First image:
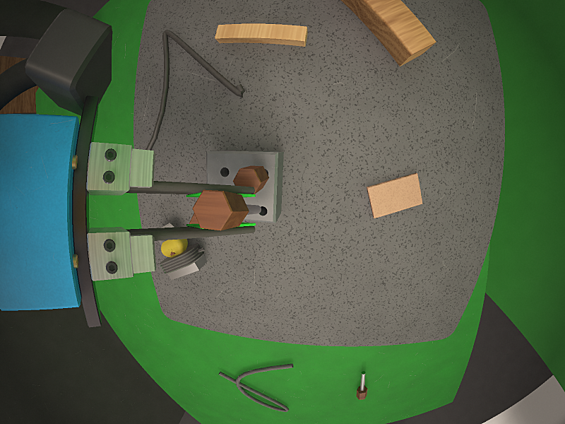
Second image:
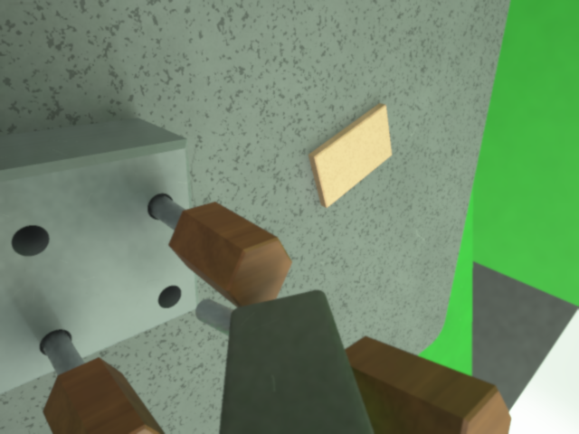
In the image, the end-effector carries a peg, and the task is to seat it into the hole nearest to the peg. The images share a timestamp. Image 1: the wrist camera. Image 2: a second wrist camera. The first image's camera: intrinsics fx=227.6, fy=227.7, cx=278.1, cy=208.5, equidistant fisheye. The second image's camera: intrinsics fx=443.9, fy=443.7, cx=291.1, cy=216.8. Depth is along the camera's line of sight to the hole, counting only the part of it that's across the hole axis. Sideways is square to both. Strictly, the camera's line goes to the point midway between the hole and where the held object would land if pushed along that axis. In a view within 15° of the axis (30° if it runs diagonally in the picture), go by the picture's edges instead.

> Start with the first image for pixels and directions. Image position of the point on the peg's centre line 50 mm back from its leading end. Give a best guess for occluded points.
(233, 209)

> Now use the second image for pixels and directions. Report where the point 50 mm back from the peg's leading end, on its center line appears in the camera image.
(346, 380)

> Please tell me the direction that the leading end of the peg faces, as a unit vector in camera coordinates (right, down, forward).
[-0.65, -0.09, 0.75]

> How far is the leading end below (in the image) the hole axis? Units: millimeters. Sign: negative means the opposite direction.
-3.9

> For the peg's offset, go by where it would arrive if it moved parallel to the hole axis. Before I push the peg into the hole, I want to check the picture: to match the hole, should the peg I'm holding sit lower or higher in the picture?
lower

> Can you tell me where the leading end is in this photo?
(205, 310)

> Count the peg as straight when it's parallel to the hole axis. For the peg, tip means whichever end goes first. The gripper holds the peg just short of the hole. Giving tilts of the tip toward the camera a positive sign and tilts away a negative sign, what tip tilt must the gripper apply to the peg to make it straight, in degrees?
+12°

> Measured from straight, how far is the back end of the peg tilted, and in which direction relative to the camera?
12°, toward the camera

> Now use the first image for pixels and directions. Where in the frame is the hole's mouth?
(262, 211)

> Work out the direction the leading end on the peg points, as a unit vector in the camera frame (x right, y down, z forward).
[0.14, 0.00, 0.99]

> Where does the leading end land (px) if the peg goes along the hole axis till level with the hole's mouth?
(263, 203)

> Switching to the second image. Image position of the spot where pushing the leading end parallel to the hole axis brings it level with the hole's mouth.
(169, 277)

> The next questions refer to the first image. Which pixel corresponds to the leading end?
(256, 209)

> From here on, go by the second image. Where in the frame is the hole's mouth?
(169, 296)

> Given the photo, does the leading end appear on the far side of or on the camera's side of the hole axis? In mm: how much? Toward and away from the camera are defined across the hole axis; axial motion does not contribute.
camera's side, 5.4 mm

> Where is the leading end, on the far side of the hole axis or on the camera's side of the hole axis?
camera's side

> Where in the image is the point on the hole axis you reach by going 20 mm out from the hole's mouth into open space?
(205, 330)

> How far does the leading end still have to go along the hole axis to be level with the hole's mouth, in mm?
20.2 mm
